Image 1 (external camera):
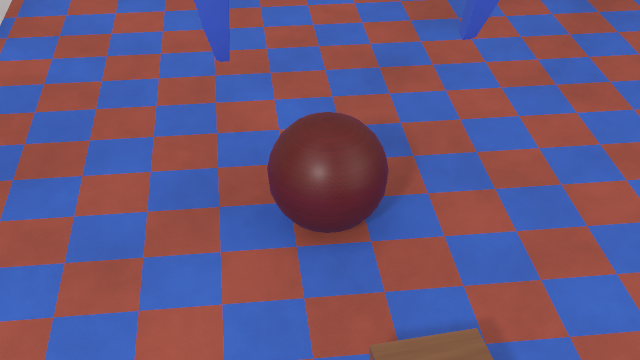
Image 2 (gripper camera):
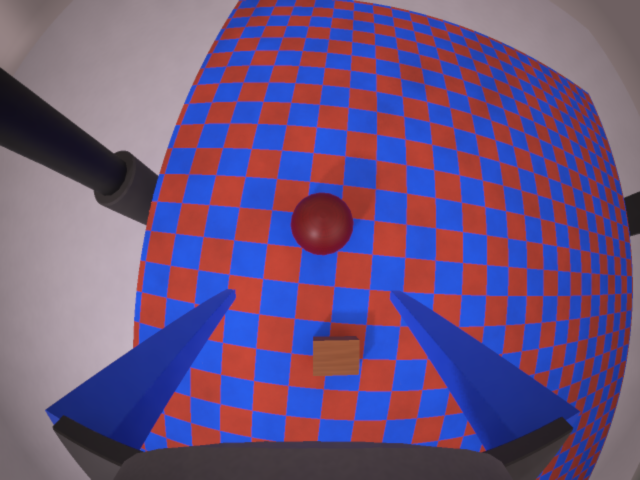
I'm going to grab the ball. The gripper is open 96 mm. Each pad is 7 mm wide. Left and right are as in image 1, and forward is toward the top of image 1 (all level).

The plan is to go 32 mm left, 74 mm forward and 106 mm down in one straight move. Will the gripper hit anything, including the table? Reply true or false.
true
